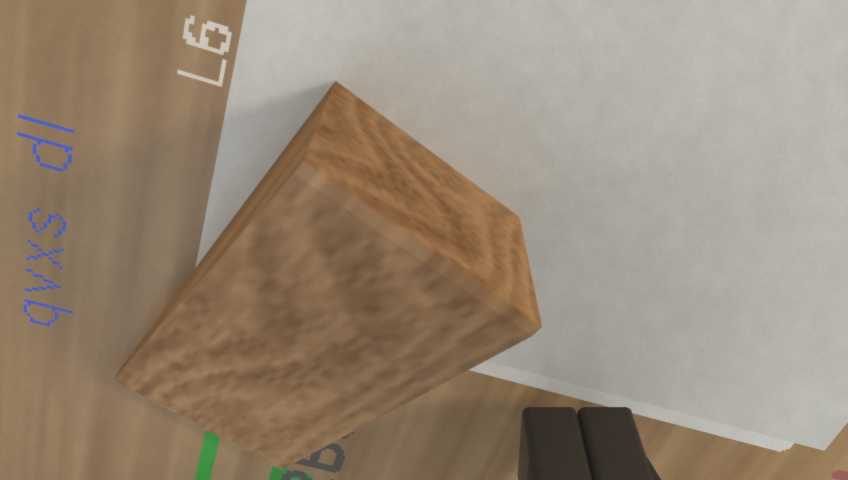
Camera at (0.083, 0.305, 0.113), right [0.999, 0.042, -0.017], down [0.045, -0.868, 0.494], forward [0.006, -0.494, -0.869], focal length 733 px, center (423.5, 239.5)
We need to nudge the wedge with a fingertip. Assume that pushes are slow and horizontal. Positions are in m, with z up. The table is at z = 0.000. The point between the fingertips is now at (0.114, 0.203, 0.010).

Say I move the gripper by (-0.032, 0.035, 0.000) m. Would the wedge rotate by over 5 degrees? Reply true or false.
true

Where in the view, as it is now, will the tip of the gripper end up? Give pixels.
(412, 282)
